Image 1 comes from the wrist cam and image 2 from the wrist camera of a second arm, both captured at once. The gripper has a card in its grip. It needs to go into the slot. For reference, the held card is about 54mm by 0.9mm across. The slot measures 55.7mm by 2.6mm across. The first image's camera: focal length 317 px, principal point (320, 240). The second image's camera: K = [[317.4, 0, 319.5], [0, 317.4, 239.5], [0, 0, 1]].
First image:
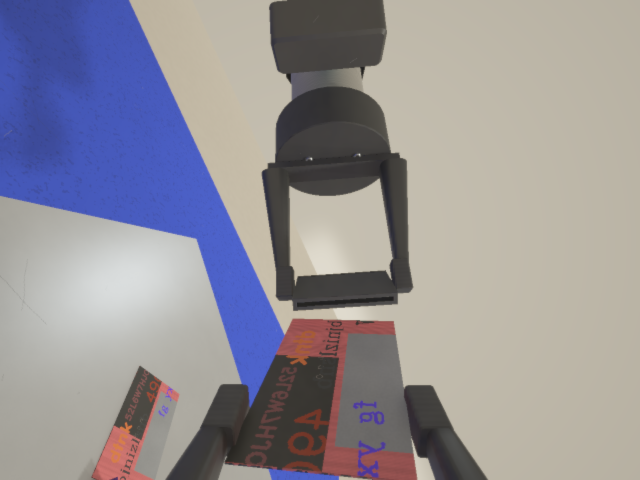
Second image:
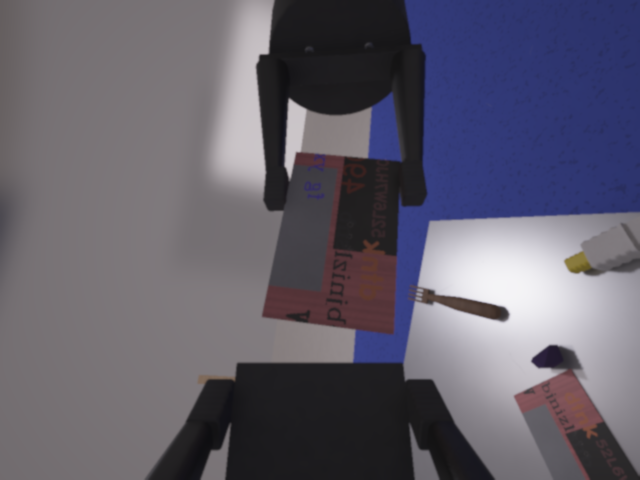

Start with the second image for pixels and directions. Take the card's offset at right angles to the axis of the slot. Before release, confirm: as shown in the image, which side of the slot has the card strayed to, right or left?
Right
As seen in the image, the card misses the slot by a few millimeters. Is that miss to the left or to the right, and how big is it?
To the right, 3 mm
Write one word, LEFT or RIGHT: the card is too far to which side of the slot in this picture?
RIGHT
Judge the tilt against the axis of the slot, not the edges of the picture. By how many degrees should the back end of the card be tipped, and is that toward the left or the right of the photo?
8°, toward the left.
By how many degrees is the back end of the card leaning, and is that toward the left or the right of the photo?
8°, toward the right.
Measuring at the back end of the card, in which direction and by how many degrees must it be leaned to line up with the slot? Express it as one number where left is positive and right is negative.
+8°
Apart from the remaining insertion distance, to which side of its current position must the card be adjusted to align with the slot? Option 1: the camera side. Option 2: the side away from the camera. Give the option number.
1
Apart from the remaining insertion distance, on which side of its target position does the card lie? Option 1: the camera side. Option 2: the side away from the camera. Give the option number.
2
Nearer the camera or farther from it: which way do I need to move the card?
Nearer the camera.
